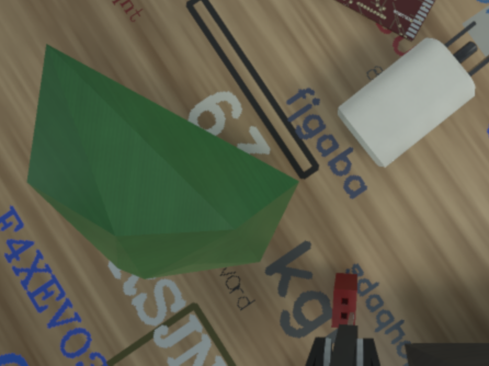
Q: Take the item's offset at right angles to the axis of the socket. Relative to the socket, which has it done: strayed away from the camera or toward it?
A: away
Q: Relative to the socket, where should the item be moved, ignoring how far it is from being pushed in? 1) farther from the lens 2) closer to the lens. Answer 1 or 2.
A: 2
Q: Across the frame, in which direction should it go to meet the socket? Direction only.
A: left
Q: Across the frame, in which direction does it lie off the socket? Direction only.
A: right
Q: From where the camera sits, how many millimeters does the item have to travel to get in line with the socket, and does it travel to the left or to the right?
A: 3.0 mm, to the left
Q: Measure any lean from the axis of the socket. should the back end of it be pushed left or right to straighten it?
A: right
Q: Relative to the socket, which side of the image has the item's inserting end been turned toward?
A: Right
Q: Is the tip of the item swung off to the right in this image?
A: Yes.
